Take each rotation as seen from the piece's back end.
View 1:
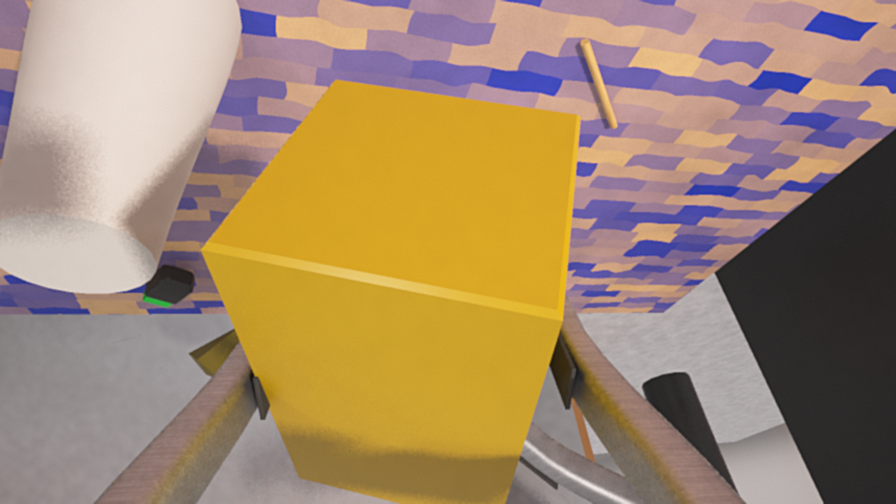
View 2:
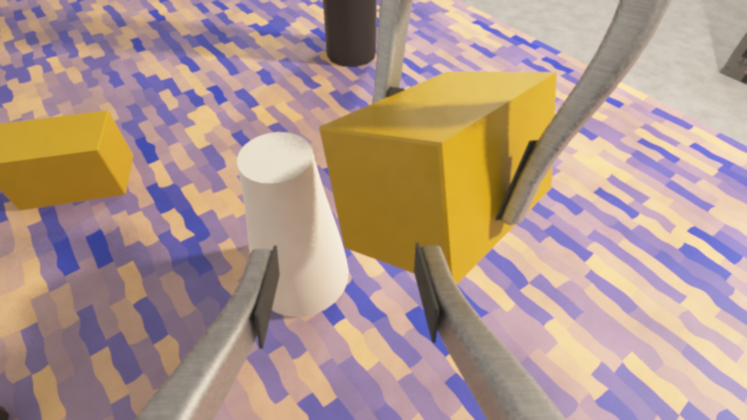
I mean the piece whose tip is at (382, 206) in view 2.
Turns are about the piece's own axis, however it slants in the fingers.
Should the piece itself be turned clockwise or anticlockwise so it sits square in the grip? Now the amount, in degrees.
anticlockwise, 16 degrees
